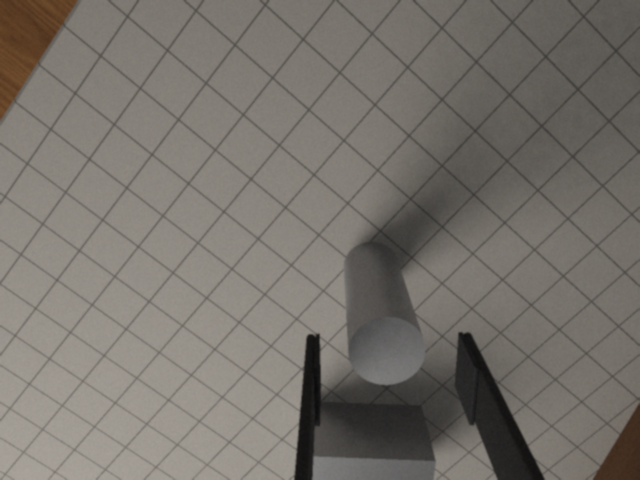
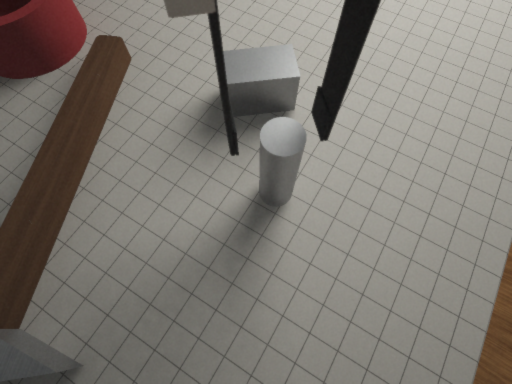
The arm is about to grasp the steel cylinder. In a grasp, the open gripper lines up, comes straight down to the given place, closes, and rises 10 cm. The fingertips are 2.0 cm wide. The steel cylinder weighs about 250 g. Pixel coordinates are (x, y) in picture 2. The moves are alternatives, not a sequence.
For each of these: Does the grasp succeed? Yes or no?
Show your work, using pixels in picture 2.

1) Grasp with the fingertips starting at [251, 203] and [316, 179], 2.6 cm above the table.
Way in: clear.
The fingers overlap it by 4.5 cm from their tips.
Width at the pads: 2.3 cm
Once gripped, the pads press on it about 15° from head-on.
Weight: about 250 g
Center of mass: [278, 168], 0.8 cm horizontally from the middle of where it's gripped
The pads can hold that.
Answer: Yes

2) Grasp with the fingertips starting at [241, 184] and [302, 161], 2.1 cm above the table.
Way in: clear.
The fingers overlap it by 4.9 cm from their tips.
Width at the pads: 2.3 cm
Once gripped, the pads press on it head-on.
Weight: about 250 g
Center of mass: [278, 168], 0.5 cm horizontally from the middle of where it's gripped
The pads can hold that.
Answer: Yes

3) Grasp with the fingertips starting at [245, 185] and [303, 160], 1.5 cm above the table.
Way in: clear.
The fingers overlap it by 5.5 cm from their tips.
Width at the pads: 2.3 cm
Once gripped, the pads press on it head-on.
Weight: about 250 g
Center of mass: [278, 168], 0.6 cm horizontally from the middle of where it's gripped
The pads can hold that.
Answer: Yes

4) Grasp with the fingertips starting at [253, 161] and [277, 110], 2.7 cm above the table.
Way in: a finger hits the steel cylinder at [264, 125].
Answer: No

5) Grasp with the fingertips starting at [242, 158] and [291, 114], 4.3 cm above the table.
Way in: clear.
The fingers overlap it by 2.8 cm from their tips.
They only catch its edge, so the first finger pushes it aside.
Answer: No
